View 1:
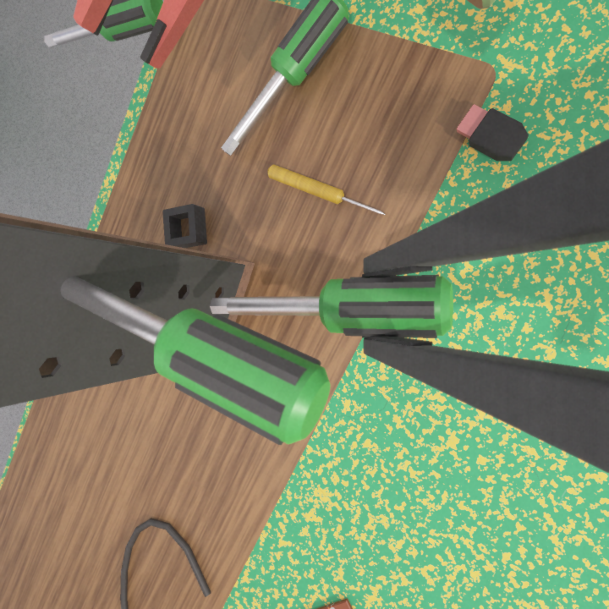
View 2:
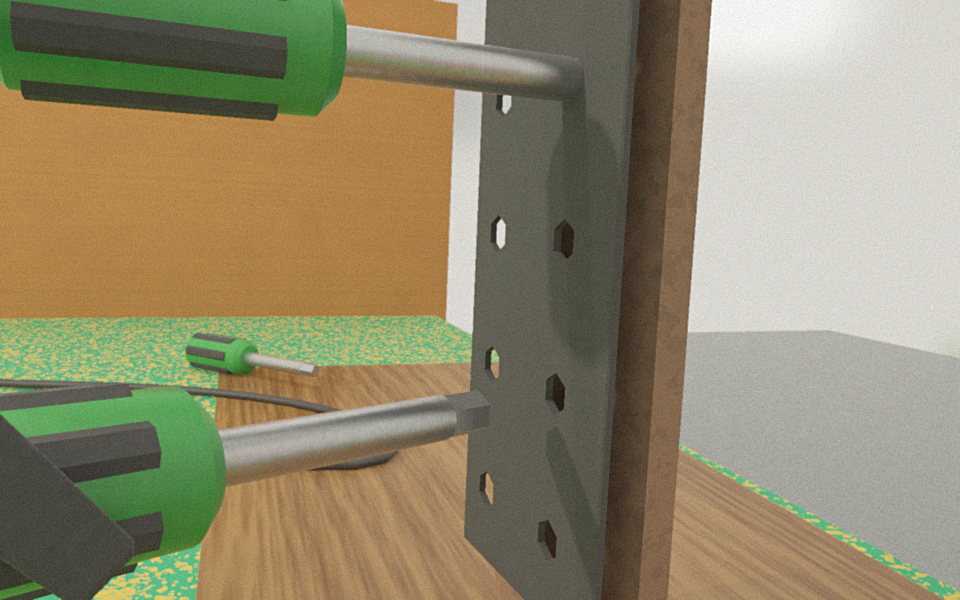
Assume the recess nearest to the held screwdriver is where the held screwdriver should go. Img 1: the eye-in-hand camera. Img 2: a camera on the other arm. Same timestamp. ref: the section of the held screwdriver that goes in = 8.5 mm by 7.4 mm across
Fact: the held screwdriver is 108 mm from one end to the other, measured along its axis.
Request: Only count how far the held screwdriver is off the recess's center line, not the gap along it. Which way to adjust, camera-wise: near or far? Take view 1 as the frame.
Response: Near.

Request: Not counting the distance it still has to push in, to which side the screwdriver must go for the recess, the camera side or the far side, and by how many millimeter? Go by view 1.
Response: To the camera side, 2.7 mm.

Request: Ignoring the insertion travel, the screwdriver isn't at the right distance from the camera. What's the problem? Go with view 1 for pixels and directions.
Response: It's too far from the camera.

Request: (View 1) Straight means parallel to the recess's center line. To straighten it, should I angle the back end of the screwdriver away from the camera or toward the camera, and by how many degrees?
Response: Away from the camera, 6.8 degrees

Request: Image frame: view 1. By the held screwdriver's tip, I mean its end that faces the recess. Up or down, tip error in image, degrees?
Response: Down 19.8°

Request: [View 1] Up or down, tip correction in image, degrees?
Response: Up 19.8°
